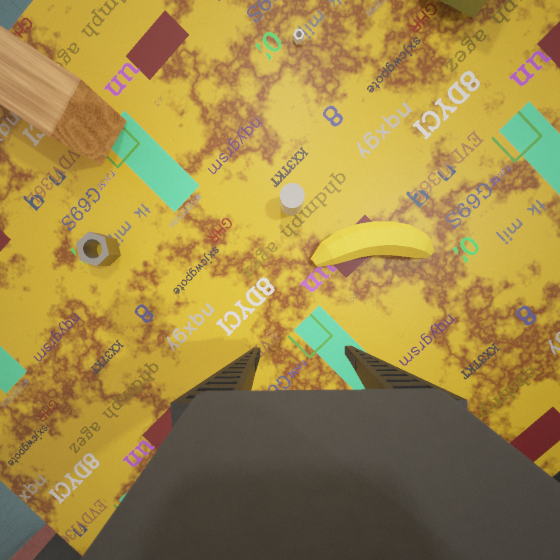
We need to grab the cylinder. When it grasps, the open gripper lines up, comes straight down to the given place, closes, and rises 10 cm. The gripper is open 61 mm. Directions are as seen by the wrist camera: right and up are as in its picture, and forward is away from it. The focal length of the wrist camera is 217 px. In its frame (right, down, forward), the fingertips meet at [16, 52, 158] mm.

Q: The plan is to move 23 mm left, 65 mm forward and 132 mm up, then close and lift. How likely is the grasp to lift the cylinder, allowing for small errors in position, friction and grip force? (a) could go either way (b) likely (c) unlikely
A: a

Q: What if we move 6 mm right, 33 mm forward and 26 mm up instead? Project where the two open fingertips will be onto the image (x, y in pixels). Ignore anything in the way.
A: [270, 309] and [339, 307]

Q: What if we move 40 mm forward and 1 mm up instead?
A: [264, 336] and [331, 334]

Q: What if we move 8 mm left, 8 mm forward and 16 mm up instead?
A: [250, 326] and [330, 325]

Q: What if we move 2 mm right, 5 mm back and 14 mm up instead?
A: [262, 334] and [349, 332]

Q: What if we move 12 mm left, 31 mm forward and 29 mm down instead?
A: [249, 372] and [319, 371]

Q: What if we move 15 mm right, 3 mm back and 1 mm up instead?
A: [281, 352] and [367, 350]

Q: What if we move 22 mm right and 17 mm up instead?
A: [290, 328] and [375, 326]

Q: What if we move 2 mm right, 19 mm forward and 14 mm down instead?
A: [264, 360] and [339, 359]
